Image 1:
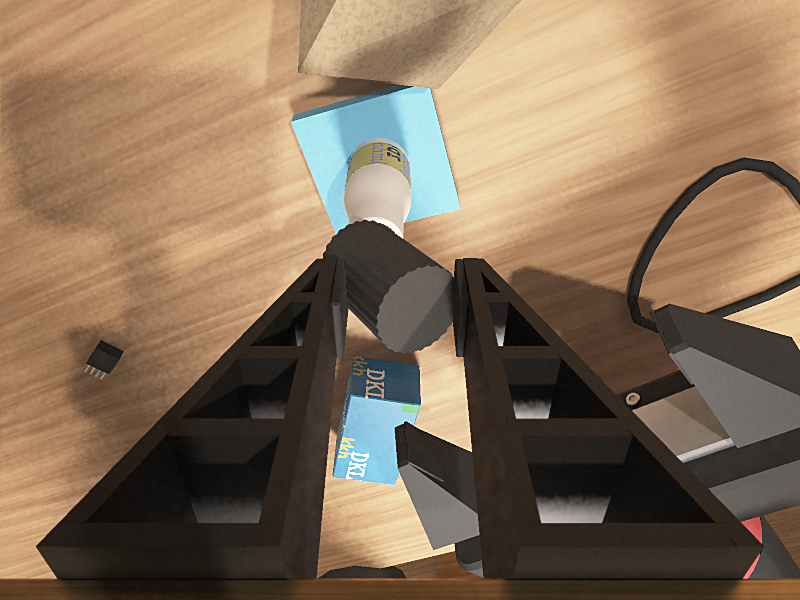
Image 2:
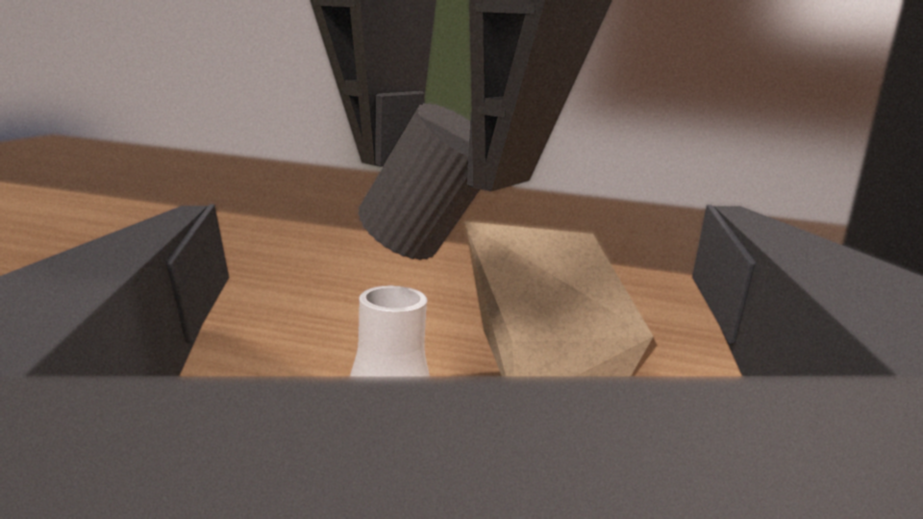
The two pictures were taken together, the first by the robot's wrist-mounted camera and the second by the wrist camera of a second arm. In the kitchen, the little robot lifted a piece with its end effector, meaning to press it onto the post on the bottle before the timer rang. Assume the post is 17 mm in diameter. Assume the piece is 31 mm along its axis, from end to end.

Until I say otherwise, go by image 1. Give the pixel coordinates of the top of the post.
(374, 242)
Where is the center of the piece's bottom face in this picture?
(360, 259)
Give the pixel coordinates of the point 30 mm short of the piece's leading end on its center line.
(418, 309)
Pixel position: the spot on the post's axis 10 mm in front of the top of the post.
(373, 261)
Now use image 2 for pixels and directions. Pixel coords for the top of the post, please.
(393, 297)
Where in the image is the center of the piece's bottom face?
(398, 229)
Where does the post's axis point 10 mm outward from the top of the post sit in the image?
(394, 260)
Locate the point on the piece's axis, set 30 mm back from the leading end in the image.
(459, 135)
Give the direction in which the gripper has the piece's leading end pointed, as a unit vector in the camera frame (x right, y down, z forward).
[-0.52, 0.72, 0.46]
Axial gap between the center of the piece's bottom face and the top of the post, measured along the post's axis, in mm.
16.5 mm
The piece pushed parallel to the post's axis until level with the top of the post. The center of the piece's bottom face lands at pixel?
(396, 289)
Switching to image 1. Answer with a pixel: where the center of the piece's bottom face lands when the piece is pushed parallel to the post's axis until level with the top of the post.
(362, 229)
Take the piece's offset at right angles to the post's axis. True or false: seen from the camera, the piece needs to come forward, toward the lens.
False
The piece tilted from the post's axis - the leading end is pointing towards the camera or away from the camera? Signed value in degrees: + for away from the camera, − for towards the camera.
10
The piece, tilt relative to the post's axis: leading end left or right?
Left
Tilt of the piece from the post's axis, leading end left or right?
Left
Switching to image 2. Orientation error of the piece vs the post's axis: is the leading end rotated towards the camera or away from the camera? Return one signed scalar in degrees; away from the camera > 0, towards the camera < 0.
17
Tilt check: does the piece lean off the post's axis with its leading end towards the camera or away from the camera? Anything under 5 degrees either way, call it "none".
Away
